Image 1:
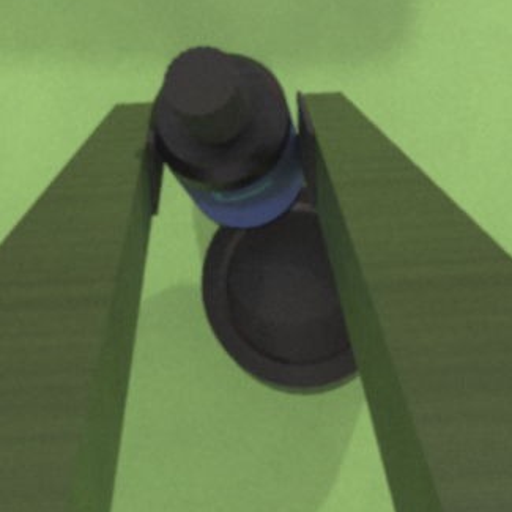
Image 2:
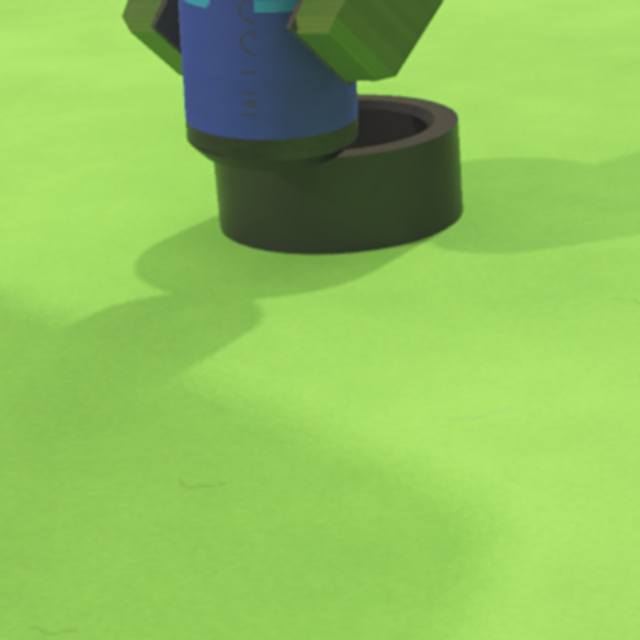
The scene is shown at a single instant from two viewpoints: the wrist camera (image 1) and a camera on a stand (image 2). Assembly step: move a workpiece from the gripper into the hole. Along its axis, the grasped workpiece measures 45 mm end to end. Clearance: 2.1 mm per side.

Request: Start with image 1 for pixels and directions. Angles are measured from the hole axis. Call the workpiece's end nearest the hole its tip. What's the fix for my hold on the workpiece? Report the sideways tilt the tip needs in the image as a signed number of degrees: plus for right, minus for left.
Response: -4°
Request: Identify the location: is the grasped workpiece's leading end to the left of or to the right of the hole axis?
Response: Left
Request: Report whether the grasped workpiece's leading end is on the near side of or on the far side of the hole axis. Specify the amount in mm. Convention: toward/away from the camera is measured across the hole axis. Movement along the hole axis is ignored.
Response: Far side, 21.7 mm
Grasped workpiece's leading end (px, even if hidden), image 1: [247, 175]
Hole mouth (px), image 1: [297, 280]
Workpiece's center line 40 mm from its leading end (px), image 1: [207, 94]
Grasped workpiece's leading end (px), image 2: [272, 148]
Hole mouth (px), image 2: [335, 124]
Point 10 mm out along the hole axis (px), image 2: [330, 59]
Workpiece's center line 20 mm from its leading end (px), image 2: [267, 7]
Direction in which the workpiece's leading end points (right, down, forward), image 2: [-0.01, 0.92, 0.39]
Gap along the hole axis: 2.4 mm
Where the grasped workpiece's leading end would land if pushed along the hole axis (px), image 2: [274, 164]
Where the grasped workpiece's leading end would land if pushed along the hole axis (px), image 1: [248, 179]
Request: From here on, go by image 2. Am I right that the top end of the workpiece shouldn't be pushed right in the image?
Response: Yes
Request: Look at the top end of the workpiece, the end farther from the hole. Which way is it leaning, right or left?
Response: Right
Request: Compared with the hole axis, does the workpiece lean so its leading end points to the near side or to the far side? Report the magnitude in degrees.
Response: Far side, 3 degrees
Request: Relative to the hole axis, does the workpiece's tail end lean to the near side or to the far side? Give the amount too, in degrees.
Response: Near side, 3 degrees
